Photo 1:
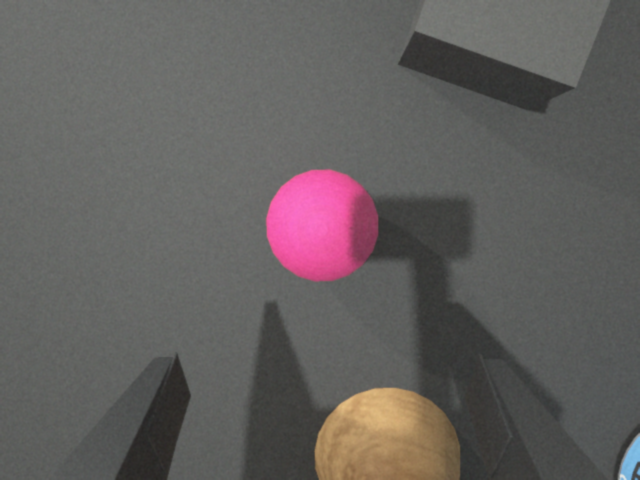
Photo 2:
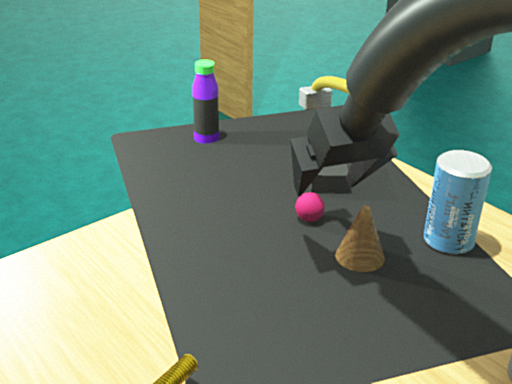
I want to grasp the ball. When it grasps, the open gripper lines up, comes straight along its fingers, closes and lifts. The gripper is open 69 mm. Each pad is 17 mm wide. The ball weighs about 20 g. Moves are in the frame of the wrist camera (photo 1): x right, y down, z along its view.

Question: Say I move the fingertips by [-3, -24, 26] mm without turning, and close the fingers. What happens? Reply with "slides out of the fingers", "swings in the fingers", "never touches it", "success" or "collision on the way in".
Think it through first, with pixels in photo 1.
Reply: Open fingertips: [202, 269] and [427, 269]
Their height above the table: 43 mm
Way in: clear.
Between the pads: nothing. They close 6 mm short of it.
Answer: never touches it

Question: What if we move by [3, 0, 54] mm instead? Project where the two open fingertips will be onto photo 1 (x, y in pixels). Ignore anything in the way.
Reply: [239, 326] and [423, 327]

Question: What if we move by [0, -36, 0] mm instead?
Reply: [184, 227] and [471, 227]

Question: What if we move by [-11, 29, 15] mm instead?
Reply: [162, 461] and [410, 463]

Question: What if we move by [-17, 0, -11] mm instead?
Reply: [90, 391] and [410, 393]
